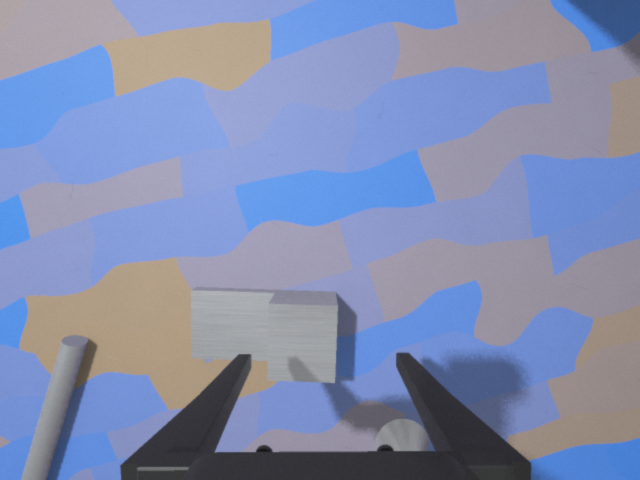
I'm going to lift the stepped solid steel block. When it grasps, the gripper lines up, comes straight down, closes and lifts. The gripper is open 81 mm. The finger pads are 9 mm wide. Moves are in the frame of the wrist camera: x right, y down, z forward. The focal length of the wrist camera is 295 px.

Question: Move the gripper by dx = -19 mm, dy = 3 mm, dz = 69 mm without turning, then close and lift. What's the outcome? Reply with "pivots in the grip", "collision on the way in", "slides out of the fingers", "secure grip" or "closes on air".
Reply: secure grip

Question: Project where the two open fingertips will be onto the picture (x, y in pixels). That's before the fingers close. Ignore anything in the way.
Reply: [247, 328] and [349, 327]

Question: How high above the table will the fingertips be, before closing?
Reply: 18 mm

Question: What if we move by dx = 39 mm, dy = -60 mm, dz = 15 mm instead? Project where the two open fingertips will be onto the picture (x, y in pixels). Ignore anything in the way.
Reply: [320, 253] and [452, 251]

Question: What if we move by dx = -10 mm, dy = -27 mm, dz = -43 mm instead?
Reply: [202, 337] and [398, 336]
